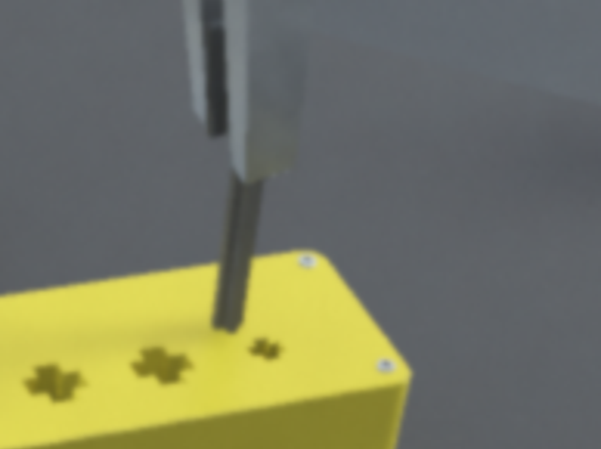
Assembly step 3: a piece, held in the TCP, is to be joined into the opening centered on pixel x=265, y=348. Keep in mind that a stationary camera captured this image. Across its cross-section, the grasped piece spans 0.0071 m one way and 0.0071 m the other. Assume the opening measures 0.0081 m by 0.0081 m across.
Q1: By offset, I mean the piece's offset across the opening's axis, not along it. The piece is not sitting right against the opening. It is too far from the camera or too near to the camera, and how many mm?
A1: Too far from the camera, by 5 mm.
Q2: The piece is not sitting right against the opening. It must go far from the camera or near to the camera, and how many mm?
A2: Near to the camera, by 5 mm.
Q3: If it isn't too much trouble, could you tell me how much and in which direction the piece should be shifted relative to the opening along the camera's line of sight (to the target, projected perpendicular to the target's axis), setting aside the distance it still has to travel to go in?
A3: 5 mm toward the camera
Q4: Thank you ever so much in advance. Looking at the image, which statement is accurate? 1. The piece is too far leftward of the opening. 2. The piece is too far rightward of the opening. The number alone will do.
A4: 1
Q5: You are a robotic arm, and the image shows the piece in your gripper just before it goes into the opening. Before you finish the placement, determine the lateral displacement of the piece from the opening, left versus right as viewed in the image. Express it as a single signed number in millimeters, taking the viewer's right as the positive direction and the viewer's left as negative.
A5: -10 mm
